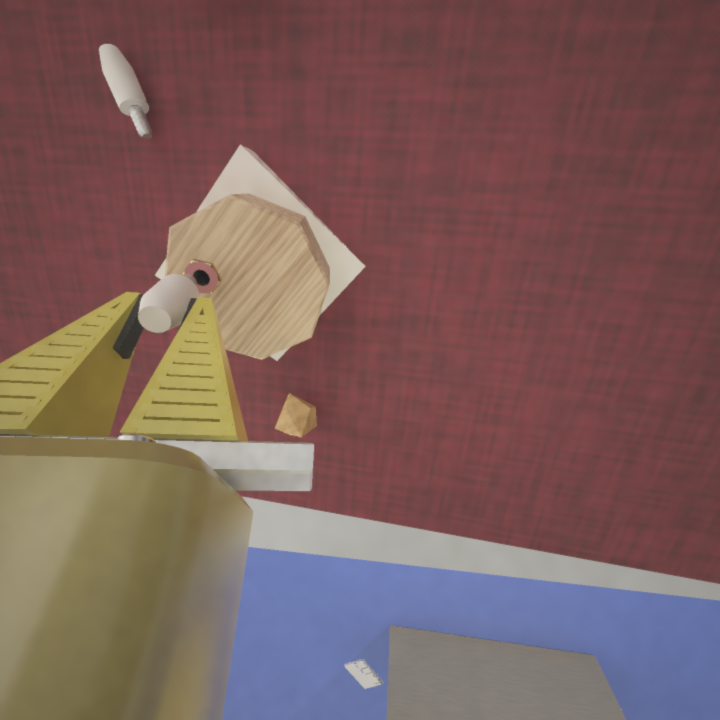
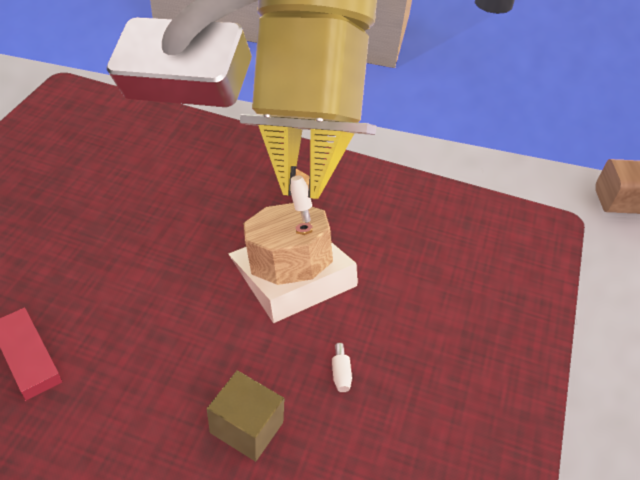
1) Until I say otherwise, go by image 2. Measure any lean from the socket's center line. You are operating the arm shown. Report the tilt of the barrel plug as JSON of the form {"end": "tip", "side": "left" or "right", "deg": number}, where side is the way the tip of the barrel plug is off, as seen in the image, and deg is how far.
{"end": "tip", "side": "right", "deg": 6}
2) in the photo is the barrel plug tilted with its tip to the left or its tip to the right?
right
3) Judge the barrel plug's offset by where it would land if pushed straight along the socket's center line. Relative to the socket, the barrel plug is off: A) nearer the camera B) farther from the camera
A
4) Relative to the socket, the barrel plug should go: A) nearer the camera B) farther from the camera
B
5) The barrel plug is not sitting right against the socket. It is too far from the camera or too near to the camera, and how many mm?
Too near to the camera, by 0.9 mm.
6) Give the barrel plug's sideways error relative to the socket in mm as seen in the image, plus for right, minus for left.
+2.3 mm
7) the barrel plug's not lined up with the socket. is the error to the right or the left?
to the right
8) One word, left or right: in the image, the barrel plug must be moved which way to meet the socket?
left
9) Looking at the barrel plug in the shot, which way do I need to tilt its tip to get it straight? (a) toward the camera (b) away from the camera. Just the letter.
b
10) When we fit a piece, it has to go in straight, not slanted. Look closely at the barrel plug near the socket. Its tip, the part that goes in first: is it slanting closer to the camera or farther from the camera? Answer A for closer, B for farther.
A
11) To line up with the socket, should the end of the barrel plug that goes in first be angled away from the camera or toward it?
away
